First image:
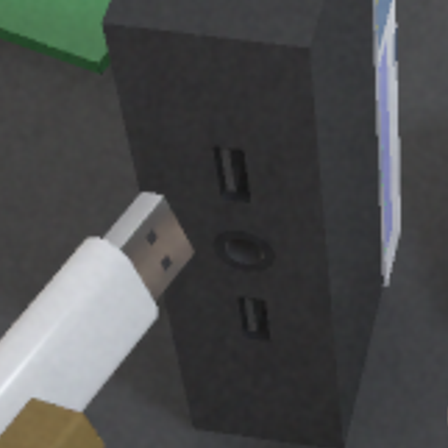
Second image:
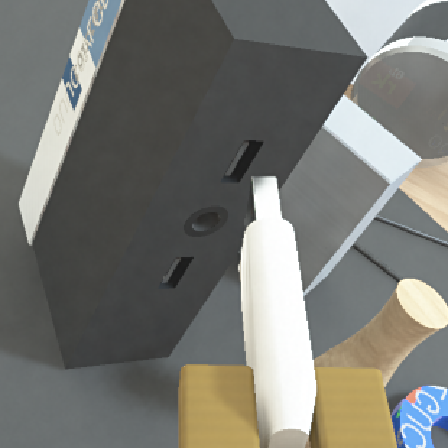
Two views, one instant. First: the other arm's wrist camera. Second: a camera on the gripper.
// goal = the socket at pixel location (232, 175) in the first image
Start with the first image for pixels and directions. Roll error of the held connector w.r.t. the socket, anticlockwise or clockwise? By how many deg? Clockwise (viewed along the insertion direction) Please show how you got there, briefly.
Across its tip, its midline runs from [153, 192] to [185, 250]
Matched to the socket, that would run from [163, 195] to [175, 246]
So it's rolled about 19° anticlockwise
Answer: anticlockwise, 19 degrees

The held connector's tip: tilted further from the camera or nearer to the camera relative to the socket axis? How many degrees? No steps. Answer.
nearer, 8 degrees

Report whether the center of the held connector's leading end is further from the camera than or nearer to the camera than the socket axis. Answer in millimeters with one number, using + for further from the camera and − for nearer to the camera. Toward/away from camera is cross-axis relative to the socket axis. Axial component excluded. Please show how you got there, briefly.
The first image: tip at [169, 221], socket at [232, 175]
The second image: tip at [260, 199], socket at [241, 162]
Let g be the gap along the axis, d the offset away from the first image's camera, and s the offset to the right in the first image
s ≈ -6.9 mm
In the first image it looks 9.6 mm out along the axis: 0.77 g + 0.63 d + 0.01 s = 9.6
In the second image it looks -0.2 mm across the axis (right is positive): -0.88 d + 0.47 s = -0.2
Solving: g = 15.4 mm, d = -3.5 mm
Answer: -3.5

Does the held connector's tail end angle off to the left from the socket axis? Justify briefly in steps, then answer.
Tip at [169, 221]
30 mm back along its center line: [50, 365]
If it were straight, that would be at [115, 383]
The difference has a component of 68.0 px to the left
At about 7.19 px/mm, that's 68.0 / 7.19 = 9.5 mm
Its tail end leans asin(9.5 / 30) = 18° that way, so its tip points to the right
Answer: yes
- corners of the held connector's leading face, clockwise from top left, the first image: [142, 190], [164, 194], [196, 252], [174, 247]
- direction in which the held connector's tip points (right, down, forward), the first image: [0.50, -0.75, 0.44]
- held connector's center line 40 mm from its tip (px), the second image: [280, 392]
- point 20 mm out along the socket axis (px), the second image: [280, 237]
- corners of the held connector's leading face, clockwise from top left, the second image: [251, 175], [276, 176], [267, 221], [244, 221]
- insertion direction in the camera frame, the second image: [-0.34, -0.73, 0.59]
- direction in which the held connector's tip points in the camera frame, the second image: [-0.02, -0.70, 0.71]
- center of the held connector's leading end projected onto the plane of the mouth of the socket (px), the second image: [230, 141]
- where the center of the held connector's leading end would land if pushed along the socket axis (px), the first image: [194, 146]

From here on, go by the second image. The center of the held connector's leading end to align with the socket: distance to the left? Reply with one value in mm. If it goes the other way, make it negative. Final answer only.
-0.2
